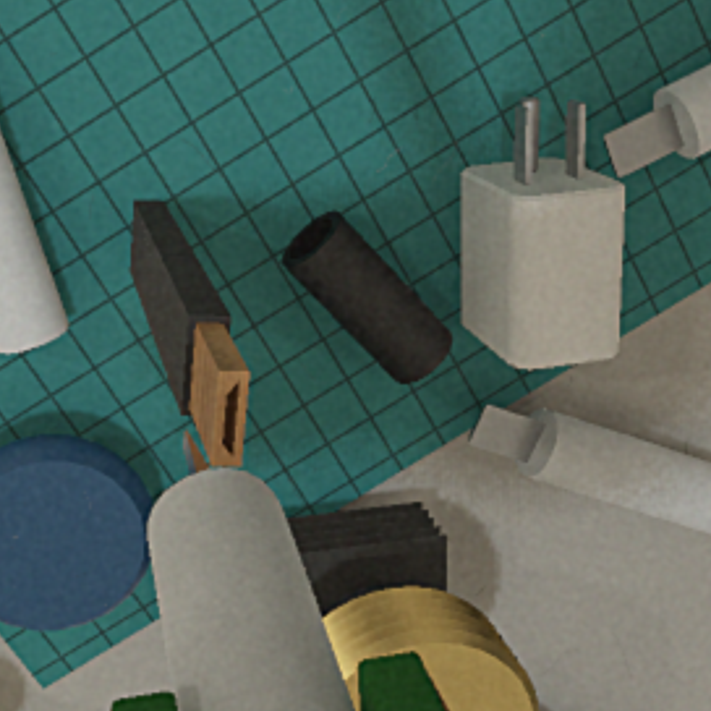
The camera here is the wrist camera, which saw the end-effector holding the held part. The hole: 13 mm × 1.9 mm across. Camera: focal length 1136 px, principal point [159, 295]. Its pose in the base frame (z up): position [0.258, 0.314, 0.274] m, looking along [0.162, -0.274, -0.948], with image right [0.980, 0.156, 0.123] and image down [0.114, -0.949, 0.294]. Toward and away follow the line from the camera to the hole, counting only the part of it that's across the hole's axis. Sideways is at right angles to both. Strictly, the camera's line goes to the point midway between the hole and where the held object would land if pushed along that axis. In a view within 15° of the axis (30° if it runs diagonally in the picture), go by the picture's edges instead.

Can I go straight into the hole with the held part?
Not yet. Tilt the held part's tail end 3.0° to the right and 4.4° toward the viewer, pivoting on its leading end. Turn it 32.8° clockwise, as seen from its tail end. Shift the held part 6.6 mm to the right. Then guide it straight in.
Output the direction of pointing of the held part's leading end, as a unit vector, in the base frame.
[0.01, 0.09, -1.00]
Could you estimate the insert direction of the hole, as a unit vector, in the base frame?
[0.00, 0.00, -1.00]
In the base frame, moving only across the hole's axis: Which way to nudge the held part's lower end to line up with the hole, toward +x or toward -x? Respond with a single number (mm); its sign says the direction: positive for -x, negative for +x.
-5.5
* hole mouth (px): [230, 419]
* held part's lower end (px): [199, 460]
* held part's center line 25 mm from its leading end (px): [225, 560]
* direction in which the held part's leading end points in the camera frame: [-0.10, -0.38, 0.92]
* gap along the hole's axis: 7.8 mm
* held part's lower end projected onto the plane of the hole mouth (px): [191, 438]
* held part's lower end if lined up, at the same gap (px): [240, 440]
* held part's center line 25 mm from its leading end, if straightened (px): [230, 545]
